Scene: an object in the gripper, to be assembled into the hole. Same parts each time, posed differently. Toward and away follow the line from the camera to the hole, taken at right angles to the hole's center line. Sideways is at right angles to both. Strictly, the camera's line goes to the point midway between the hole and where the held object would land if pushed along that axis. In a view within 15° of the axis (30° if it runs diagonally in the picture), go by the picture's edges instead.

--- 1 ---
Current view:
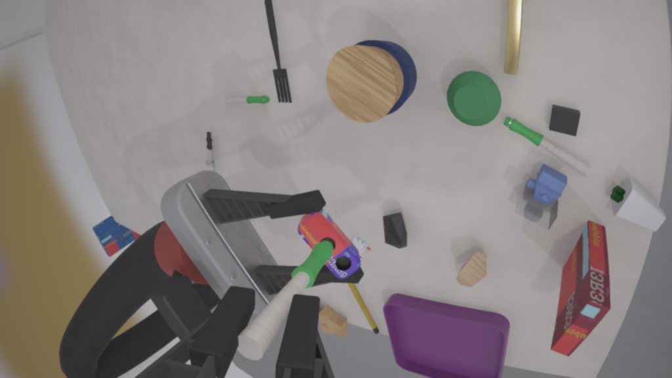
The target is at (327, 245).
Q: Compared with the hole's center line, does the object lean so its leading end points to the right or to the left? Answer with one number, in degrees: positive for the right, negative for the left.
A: +15.9
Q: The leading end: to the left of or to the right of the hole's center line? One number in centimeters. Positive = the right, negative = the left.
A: 0.0
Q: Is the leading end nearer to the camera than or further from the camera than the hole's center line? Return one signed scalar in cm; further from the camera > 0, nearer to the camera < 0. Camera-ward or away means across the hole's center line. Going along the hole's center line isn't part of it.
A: -0.3
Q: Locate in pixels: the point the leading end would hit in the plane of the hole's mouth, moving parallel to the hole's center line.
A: (327, 239)
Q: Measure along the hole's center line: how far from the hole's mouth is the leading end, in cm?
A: 1.3 cm

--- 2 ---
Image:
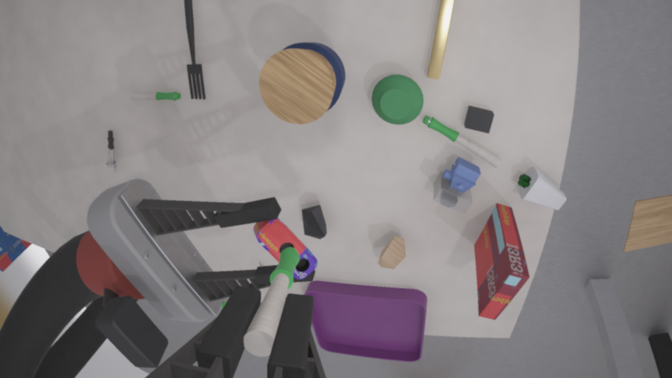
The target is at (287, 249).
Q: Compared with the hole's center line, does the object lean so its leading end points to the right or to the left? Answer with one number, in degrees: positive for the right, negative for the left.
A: +21.2
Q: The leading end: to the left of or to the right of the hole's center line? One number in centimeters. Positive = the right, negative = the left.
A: -0.1
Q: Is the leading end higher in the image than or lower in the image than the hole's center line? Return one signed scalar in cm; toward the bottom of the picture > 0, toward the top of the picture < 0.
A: -0.4
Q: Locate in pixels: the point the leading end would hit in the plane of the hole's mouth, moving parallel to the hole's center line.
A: (284, 243)
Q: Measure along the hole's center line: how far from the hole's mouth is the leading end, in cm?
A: 1.5 cm

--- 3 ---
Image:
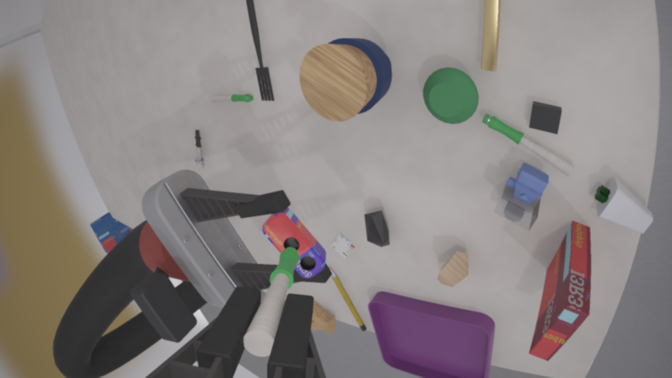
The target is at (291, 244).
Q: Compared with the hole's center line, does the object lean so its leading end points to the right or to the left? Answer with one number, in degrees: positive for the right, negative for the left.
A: 0.0
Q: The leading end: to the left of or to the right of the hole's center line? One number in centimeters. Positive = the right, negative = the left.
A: +0.1
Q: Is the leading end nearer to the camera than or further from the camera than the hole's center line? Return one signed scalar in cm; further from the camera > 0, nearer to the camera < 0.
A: 0.0
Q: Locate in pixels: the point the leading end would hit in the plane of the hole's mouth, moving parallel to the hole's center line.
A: (293, 246)
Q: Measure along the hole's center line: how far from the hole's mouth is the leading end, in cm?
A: 1.1 cm

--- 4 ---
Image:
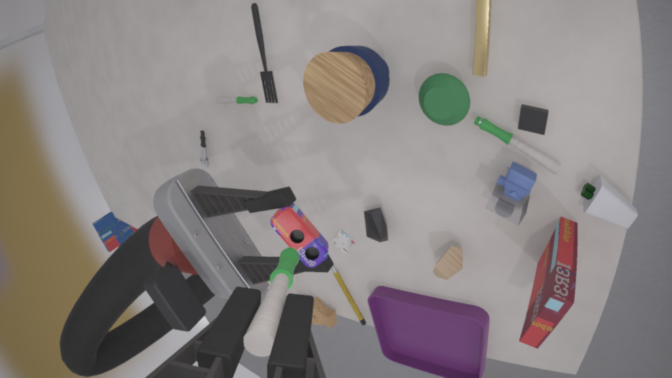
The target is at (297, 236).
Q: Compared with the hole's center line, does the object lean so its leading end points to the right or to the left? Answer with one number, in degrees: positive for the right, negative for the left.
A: 0.0
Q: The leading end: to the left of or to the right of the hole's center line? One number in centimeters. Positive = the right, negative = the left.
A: 0.0
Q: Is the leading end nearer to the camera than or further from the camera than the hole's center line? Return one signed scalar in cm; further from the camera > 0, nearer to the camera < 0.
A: 0.0
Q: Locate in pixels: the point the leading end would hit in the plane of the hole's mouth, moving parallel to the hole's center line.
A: (297, 236)
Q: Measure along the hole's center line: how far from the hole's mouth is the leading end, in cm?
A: 2.9 cm

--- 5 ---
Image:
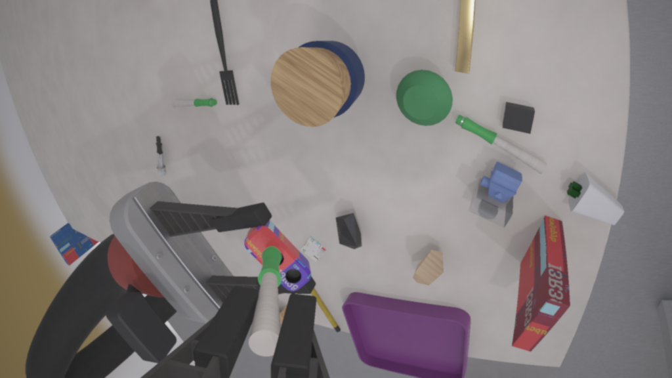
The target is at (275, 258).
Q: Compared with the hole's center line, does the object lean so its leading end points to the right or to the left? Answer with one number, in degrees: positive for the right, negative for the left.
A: -0.7
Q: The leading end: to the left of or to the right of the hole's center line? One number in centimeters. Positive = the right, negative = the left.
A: -0.2
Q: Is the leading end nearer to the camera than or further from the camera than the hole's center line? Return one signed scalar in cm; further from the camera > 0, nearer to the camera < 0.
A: -0.4
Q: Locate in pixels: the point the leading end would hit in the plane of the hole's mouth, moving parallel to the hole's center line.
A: (272, 250)
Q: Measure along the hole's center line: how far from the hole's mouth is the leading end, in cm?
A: 0.3 cm
